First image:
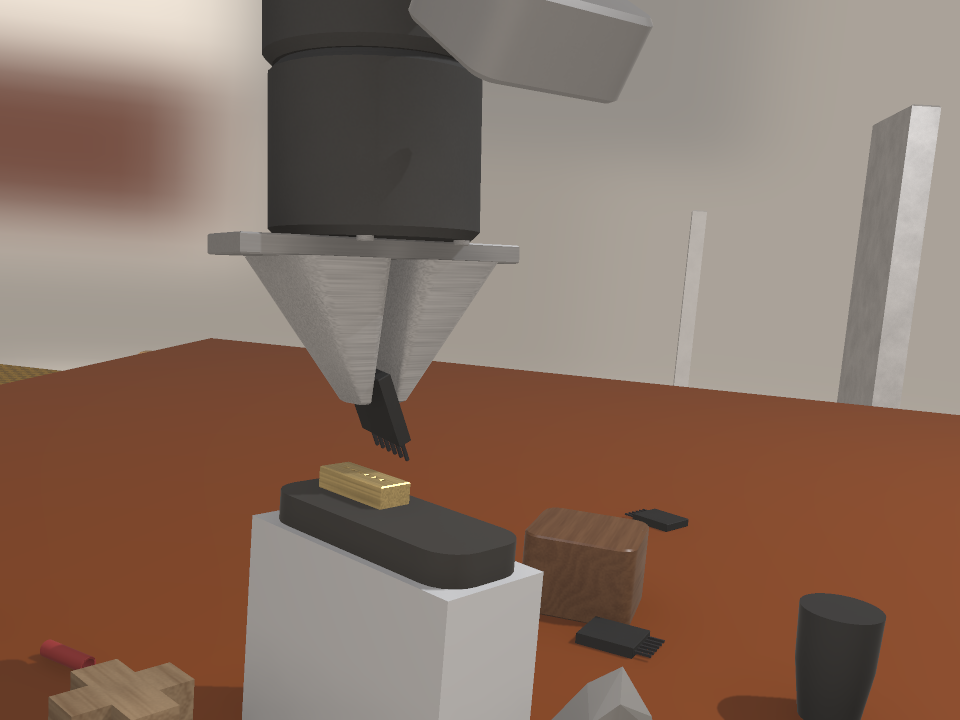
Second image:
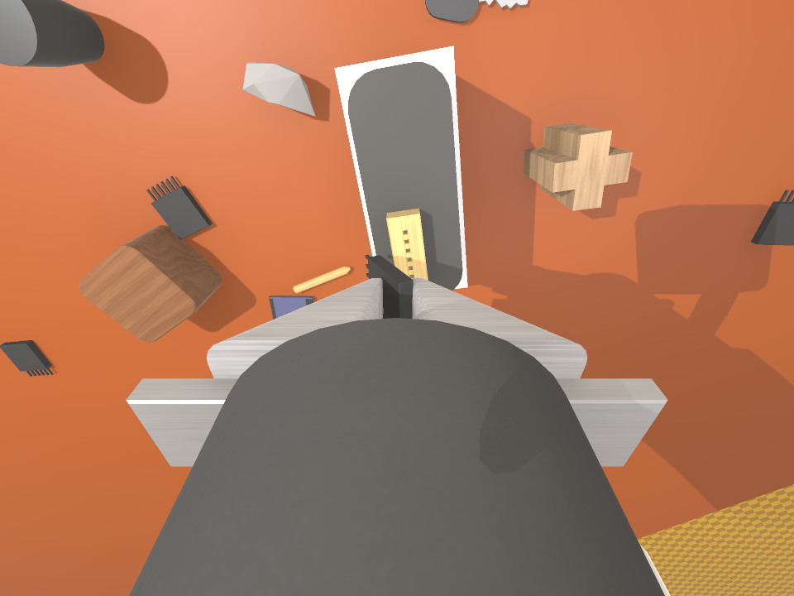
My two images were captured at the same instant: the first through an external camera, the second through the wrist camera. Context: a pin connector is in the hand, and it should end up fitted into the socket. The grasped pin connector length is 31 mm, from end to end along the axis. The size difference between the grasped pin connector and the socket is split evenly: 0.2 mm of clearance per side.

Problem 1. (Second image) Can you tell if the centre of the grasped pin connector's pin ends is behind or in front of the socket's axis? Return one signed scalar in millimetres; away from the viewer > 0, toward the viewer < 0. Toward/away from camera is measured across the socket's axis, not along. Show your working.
The second image: tip at (367, 278), socket at (408, 255)
The first image: tip at (392, 452), socket at (364, 473)
Let g be the gap along the axis, d the offset away from the second image's camera, and s the offset to the right in the second image
s ≈ -14.2 mm
In the second image it looks 7.8 mm out along the axis: 0.39 g + 0.91 d + 0.13 s = 7.8
In the first image it looks 7.4 mm out along the axis: 0.97 g + 0.22 d - 0.12 s = 7.4
Solving: g = 3.8 mm, d = 9.0 mm
=> 9.0
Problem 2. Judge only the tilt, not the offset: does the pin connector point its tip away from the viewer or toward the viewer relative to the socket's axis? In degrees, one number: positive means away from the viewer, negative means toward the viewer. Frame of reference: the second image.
7
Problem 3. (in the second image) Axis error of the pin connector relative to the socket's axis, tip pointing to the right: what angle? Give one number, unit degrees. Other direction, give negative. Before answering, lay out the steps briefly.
Tip at (367, 278)
30 mm back along its center line: (404, 314)
If it were straight, that would be at (359, 325)
The difference has a component of 44.2 px to the right
At about 3.4 px/mm, that's 44.2 / 3.4 = 13.0 mm
Its tail end leans asin(13.0 / 30) = 26° that way, so its tip points to the left
=> -26
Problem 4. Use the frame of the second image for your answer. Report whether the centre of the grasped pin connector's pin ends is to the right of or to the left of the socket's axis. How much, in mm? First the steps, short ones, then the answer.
Tip at (367, 278), socket at (408, 255)
Gap along the axis ≈ 3.9 mm
Pushed straight in, it lands at (368, 274)
Its miss has a component of 38.4 px to the left
Scale that way ≈ 2.7 px/mm
Offset = 38.4 / 2.7 = 14.2 mm
=> Left, 14.2 mm
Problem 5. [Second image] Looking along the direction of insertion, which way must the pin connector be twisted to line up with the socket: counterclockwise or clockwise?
counterclockwise
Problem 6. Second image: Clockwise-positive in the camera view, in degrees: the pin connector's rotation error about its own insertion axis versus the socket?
9°
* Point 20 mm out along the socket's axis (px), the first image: (368, 410)
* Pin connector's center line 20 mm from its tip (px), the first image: (375, 400)
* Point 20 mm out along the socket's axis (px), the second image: (409, 280)
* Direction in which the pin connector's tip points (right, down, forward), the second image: [-0.43, -0.39, 0.81]
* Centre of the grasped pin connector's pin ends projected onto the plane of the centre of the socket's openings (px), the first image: (391, 463)
